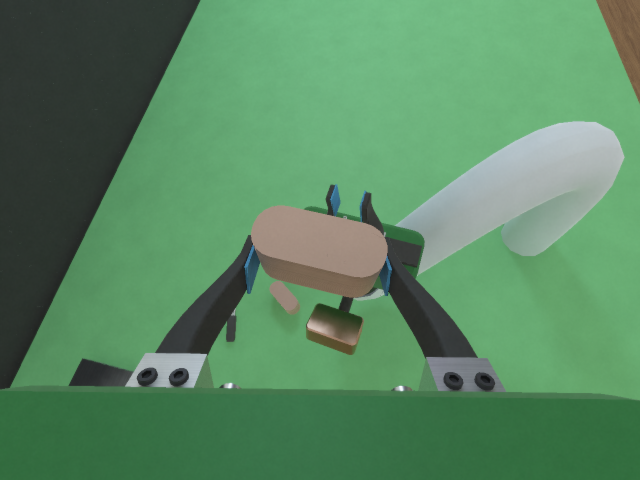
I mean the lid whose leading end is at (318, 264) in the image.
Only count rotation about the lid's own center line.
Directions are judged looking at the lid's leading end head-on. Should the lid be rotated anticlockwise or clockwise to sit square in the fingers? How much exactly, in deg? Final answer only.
clockwise, 13 deg
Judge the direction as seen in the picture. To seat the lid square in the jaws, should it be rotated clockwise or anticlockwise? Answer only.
anticlockwise
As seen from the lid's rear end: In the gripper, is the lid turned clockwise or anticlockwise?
clockwise
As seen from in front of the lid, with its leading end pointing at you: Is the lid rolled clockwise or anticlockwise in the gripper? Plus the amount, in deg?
anticlockwise, 13 deg
